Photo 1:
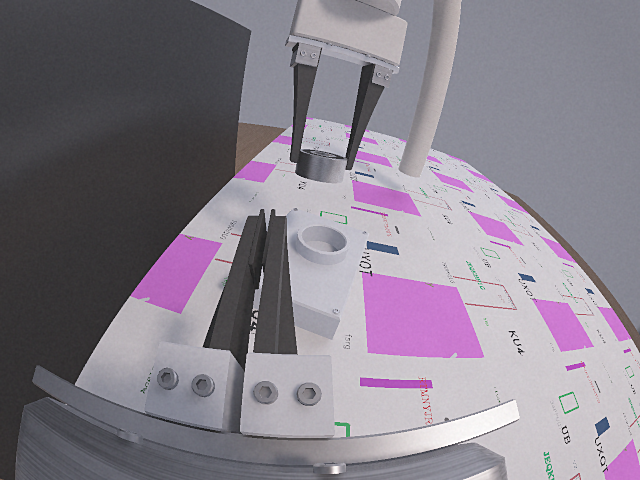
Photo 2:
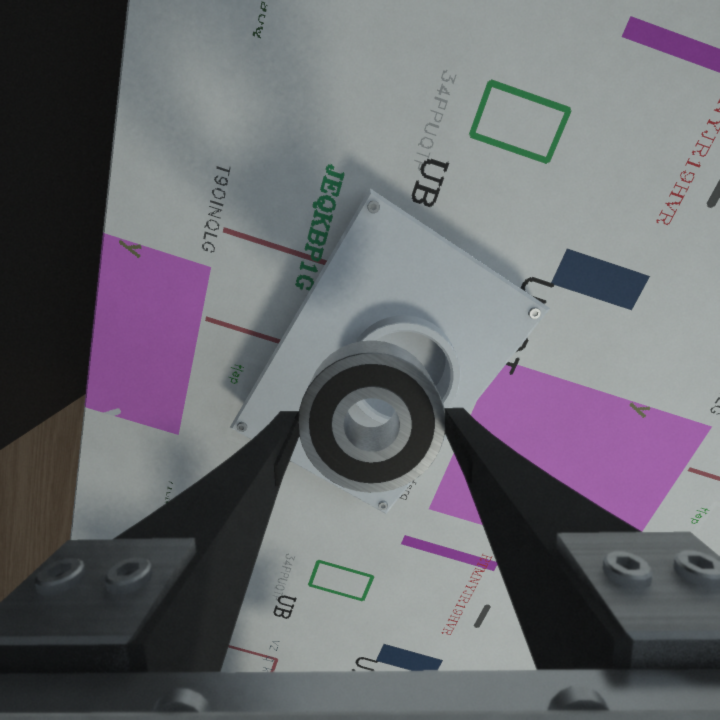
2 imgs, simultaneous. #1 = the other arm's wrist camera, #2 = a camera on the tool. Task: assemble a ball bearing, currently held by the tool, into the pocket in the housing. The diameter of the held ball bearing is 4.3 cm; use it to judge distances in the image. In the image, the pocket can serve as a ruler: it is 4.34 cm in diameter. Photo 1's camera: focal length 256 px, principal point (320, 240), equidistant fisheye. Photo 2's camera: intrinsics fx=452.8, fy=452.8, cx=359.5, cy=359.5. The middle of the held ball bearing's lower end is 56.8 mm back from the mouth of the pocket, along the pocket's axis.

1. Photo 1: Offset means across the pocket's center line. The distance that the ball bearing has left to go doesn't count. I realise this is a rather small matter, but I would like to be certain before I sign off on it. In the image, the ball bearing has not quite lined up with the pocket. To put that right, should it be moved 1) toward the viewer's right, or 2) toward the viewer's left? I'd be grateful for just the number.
1
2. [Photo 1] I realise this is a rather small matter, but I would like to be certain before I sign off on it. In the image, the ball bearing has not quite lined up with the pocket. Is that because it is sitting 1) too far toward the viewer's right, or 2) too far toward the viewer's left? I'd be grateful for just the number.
2
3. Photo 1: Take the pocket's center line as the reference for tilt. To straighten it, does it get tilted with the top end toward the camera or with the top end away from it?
Top toward
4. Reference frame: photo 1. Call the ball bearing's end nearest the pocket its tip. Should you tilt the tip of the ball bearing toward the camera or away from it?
away
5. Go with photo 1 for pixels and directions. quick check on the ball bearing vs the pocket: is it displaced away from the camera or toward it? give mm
away from the camera, 8.0 mm
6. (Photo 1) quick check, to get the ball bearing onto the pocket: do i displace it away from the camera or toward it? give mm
toward the camera, 8.0 mm
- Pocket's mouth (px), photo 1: (324, 237)
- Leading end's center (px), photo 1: (318, 176)
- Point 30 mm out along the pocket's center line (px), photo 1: (330, 210)
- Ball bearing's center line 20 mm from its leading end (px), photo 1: (323, 154)
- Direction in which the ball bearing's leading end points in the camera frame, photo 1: [-0.19, 0.88, 0.44]
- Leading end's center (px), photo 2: (371, 404)
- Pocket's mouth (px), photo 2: (403, 377)
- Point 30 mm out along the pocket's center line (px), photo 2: (406, 405)
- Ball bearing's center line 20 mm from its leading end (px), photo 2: (371, 425)
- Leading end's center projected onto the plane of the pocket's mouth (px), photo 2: (374, 349)
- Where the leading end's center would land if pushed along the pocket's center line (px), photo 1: (308, 229)
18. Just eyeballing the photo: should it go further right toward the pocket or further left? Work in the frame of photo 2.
It should go further right.
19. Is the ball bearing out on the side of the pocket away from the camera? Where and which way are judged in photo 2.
No
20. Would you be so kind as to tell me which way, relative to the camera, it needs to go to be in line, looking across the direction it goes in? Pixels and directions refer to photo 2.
Away from the camera
